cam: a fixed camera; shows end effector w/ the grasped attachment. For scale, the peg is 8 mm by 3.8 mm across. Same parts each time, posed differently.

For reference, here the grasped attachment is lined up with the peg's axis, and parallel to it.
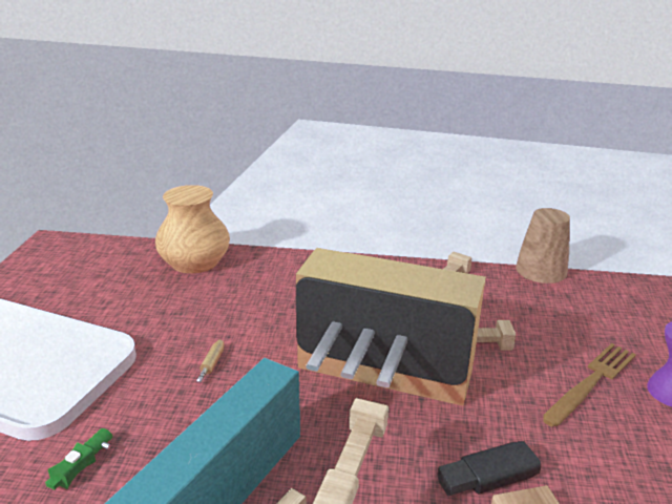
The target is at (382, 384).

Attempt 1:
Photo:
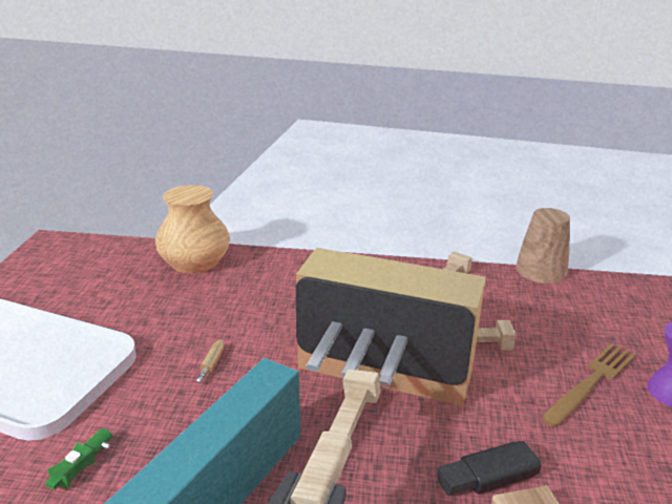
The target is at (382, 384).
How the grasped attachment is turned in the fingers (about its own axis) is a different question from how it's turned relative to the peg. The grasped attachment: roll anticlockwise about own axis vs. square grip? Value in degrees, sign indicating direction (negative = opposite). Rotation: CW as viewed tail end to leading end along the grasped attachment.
8
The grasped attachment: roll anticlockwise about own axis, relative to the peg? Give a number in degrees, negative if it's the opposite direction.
8
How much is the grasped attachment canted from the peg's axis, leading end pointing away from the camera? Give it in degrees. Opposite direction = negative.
0
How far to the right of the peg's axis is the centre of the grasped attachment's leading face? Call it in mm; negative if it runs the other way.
-10.6
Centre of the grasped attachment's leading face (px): (364, 380)
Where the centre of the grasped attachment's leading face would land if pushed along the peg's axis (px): (365, 379)

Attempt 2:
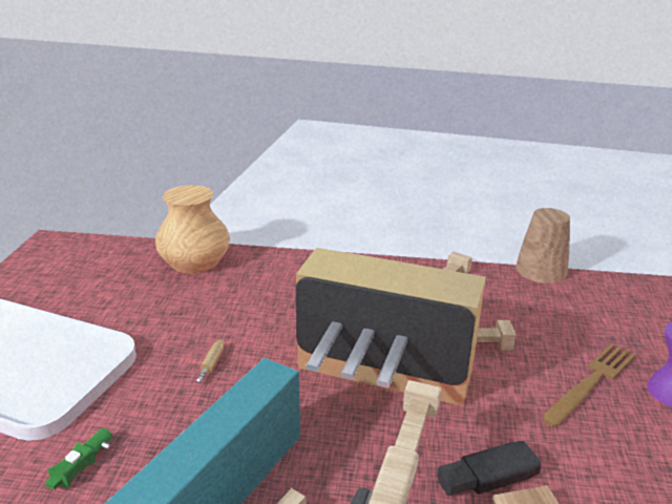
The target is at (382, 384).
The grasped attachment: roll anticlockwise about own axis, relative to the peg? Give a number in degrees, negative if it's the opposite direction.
0
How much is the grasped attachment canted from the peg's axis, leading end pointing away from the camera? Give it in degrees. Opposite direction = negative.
0
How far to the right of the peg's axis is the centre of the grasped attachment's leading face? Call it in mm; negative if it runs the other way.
23.6
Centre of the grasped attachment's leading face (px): (423, 393)
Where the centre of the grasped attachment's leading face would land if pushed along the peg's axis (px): (423, 393)

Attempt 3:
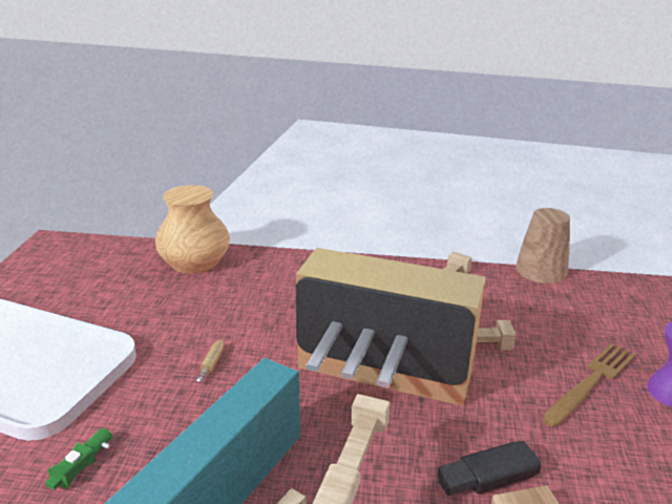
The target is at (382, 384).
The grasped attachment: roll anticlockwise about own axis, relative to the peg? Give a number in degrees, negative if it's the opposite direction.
0
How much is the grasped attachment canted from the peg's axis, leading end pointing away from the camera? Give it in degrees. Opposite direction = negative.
0
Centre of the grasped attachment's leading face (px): (373, 407)
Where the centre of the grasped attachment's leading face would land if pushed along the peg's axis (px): (382, 383)

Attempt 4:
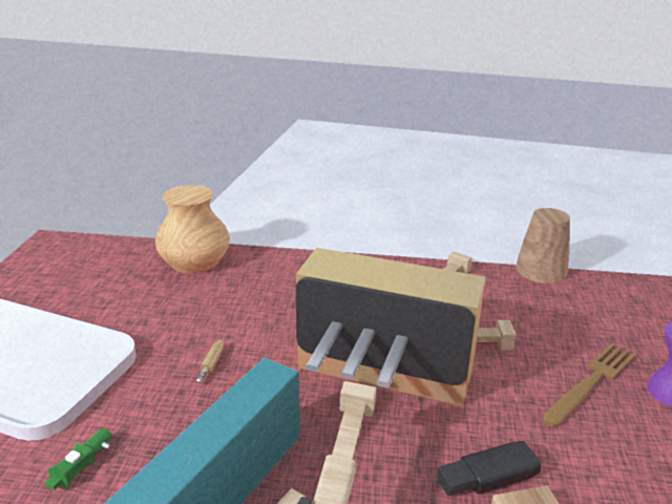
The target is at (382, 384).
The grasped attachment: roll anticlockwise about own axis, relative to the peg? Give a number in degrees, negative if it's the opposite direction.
-3
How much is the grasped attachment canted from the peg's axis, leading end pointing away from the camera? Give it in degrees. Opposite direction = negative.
-4
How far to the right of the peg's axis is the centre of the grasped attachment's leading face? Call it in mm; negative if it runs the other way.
-10.2
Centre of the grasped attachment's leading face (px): (359, 392)
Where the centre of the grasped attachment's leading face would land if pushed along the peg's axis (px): (364, 382)

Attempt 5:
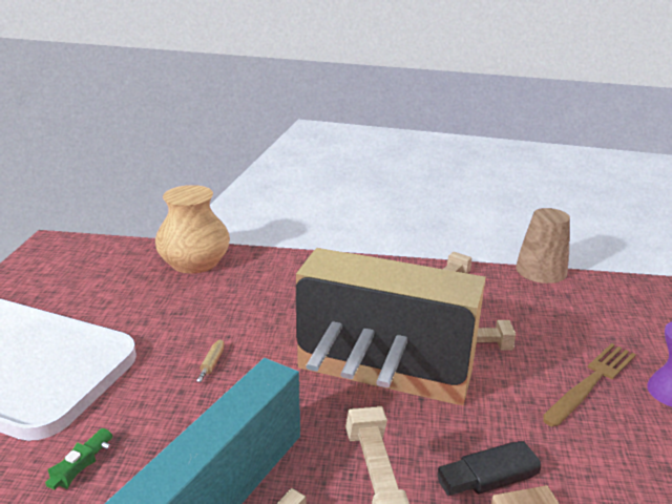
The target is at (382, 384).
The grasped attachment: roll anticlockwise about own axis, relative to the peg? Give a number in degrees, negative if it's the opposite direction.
-6
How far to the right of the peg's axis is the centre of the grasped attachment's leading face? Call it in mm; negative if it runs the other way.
-2.6
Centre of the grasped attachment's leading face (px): (364, 416)
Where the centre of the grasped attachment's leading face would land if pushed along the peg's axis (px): (379, 381)

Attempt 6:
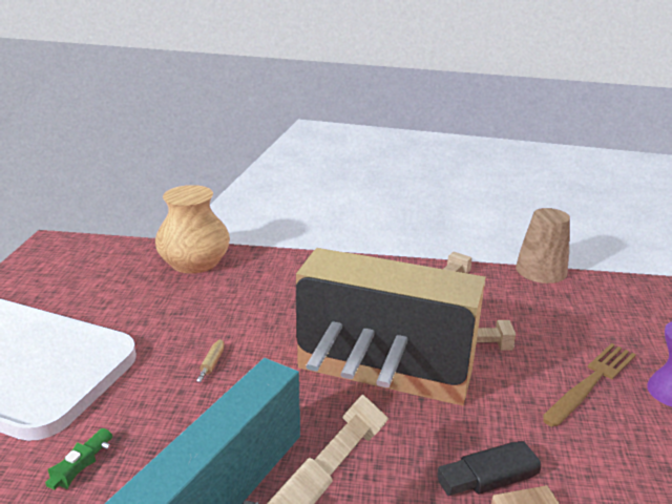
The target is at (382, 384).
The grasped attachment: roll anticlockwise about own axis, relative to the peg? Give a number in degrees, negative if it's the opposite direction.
-28
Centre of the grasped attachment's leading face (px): (369, 412)
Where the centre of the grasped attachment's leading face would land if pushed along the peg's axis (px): (383, 381)
